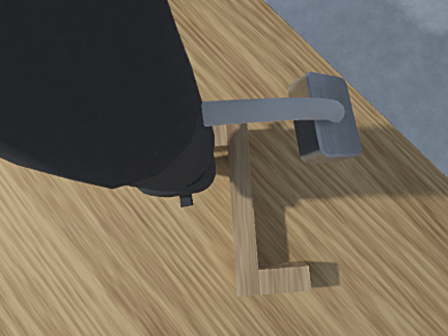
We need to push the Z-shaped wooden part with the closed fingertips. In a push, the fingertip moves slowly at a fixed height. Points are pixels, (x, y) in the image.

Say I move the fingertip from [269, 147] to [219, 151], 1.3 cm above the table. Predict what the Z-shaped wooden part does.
It slides, and turns counterclockwise by about 20° (seen from above).
